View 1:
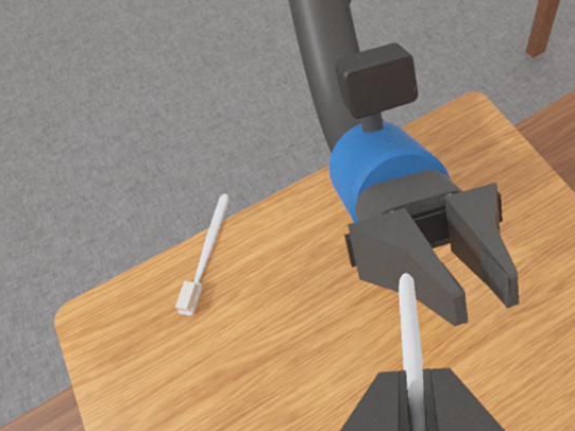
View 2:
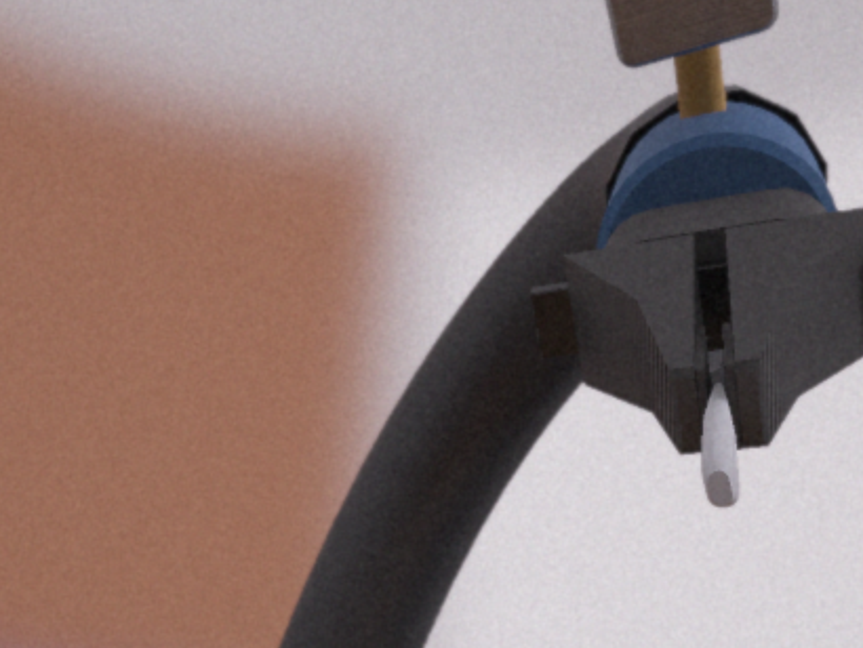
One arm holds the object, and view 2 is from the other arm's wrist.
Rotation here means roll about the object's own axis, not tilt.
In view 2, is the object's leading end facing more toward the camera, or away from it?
Toward
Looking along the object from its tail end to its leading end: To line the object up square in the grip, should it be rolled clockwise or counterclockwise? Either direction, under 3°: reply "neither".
Counterclockwise
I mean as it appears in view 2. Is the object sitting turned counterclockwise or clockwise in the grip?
Counterclockwise
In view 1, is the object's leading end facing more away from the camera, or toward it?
Away
